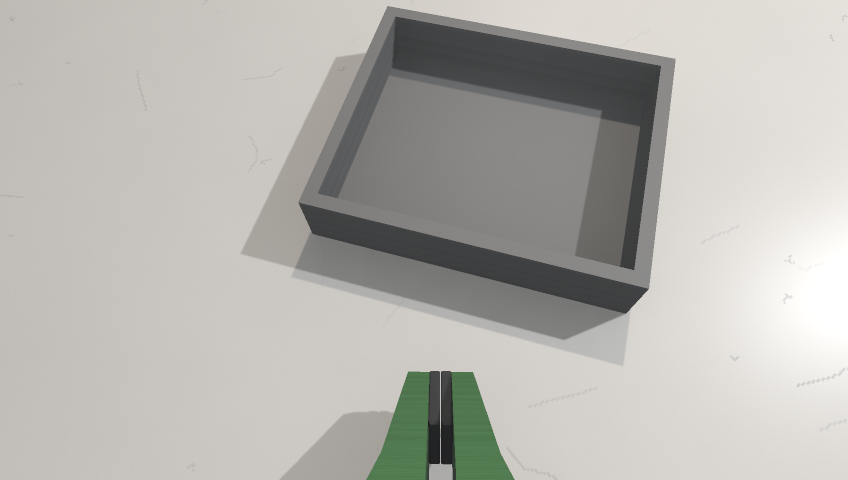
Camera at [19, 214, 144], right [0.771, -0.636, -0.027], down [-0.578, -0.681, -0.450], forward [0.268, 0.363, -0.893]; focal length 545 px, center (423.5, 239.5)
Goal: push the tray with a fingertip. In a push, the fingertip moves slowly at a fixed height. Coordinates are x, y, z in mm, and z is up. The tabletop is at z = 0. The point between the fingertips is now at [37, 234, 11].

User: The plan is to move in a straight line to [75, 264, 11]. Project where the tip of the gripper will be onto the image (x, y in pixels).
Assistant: [476, 215]

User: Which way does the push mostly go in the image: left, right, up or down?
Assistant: up

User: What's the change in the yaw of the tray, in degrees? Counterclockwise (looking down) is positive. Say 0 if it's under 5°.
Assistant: 0
